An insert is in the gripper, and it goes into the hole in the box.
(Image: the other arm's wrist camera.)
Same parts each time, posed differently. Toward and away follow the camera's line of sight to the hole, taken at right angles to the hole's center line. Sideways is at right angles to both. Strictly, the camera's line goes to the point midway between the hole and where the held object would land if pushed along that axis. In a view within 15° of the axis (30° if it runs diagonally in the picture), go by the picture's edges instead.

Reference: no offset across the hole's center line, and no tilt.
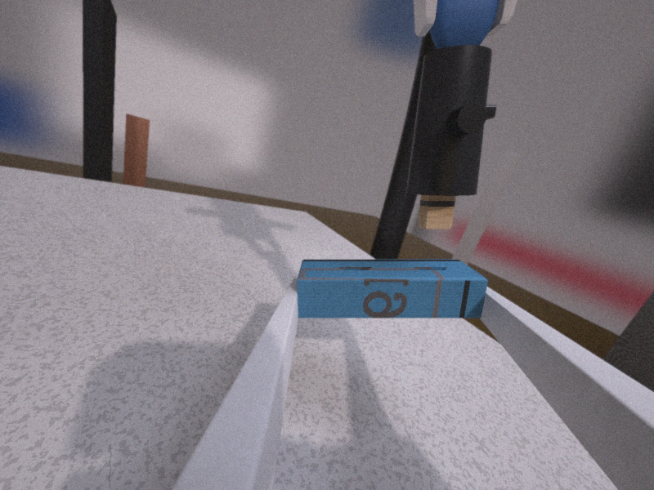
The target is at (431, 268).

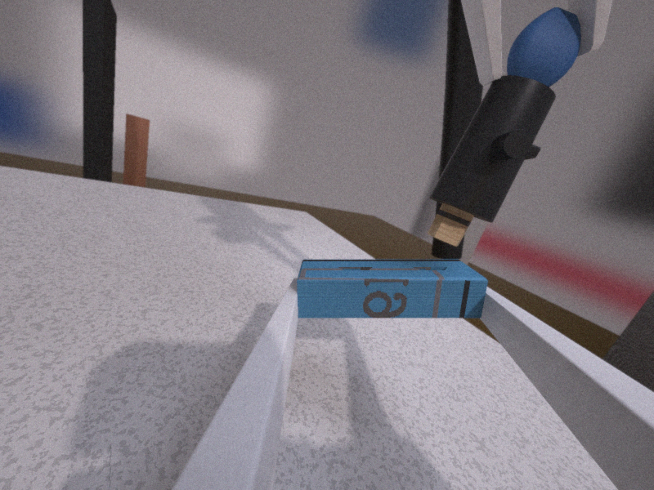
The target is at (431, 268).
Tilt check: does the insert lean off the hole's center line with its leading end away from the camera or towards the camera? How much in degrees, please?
Towards, 11°
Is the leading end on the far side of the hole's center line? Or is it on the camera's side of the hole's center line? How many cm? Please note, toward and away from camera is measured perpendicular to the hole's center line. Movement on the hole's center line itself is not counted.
Far side, 0.16 cm
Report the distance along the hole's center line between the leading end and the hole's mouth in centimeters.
1.11 cm

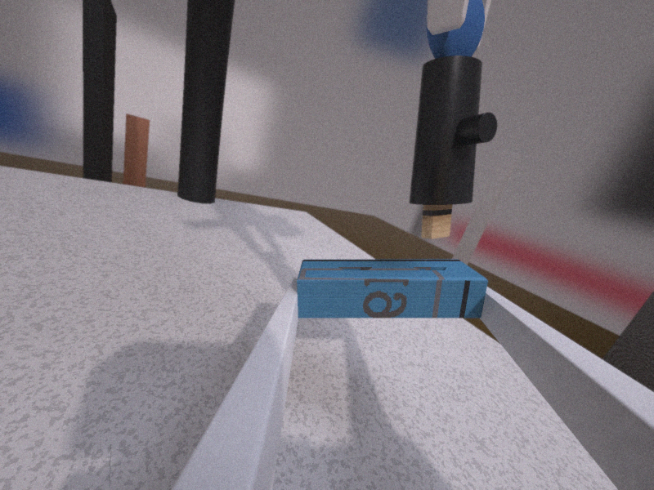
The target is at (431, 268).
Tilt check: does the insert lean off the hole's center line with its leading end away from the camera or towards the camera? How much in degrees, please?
Towards, 1°
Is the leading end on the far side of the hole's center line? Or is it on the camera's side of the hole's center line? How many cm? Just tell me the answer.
Camera's side, 0.15 cm
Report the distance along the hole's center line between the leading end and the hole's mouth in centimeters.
1.32 cm

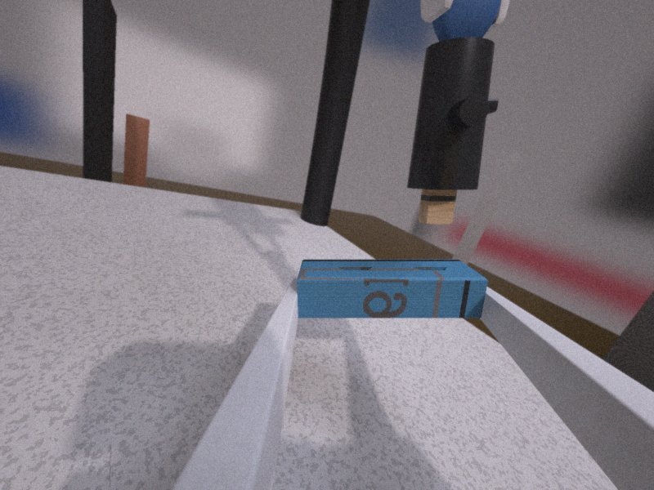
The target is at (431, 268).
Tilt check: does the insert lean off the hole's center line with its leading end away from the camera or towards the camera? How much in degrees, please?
0°
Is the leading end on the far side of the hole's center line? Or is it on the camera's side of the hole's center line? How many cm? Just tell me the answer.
Camera's side, 0.01 cm
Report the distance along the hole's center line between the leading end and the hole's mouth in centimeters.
1.80 cm

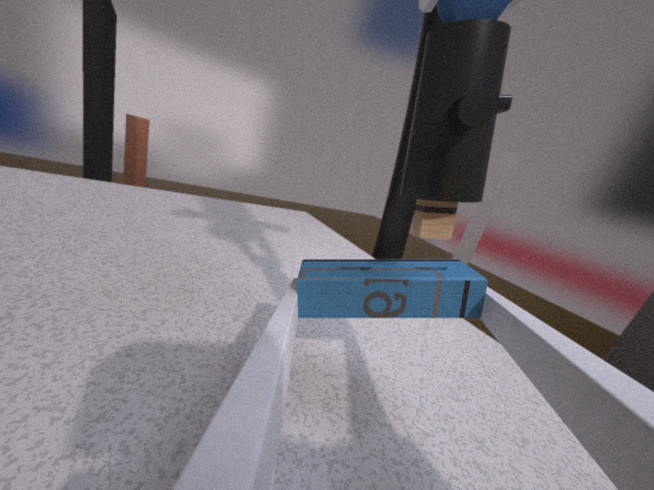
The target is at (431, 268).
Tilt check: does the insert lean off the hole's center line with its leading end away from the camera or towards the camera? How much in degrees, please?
0°
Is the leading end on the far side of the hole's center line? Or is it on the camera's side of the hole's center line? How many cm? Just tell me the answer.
Camera's side, 1.48 cm
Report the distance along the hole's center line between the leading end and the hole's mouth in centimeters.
1.59 cm

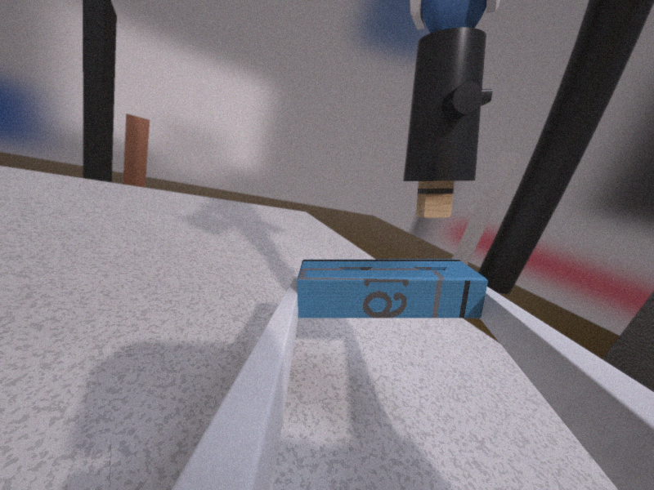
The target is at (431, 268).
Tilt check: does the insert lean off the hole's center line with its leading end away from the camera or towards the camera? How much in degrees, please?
Towards, 2°
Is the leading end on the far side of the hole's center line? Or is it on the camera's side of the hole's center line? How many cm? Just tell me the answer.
Camera's side, 0.17 cm
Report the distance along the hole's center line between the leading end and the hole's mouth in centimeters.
2.05 cm

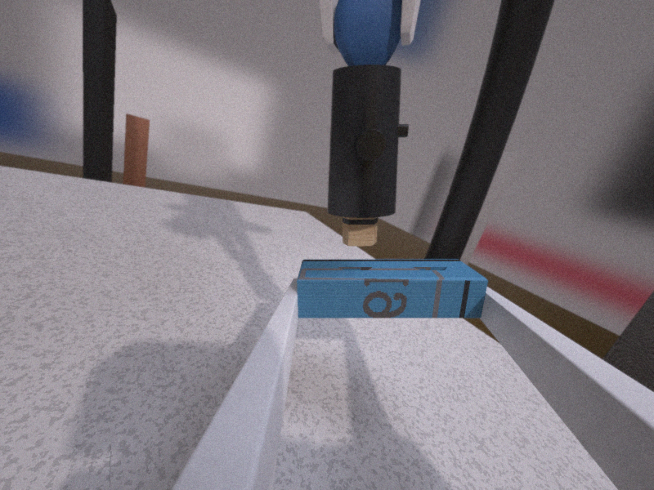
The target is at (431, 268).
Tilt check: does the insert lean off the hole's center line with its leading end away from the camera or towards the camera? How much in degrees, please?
Away, 5°
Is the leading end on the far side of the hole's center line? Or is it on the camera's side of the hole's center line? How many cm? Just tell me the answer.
Camera's side, 0.88 cm
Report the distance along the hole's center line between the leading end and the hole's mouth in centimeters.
1.01 cm

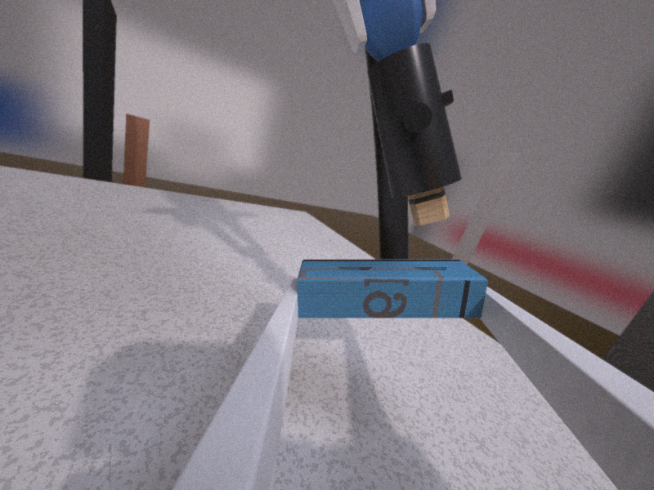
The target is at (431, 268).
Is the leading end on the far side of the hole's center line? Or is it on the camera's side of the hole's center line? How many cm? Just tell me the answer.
0.00 cm
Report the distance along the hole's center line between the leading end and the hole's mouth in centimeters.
1.84 cm
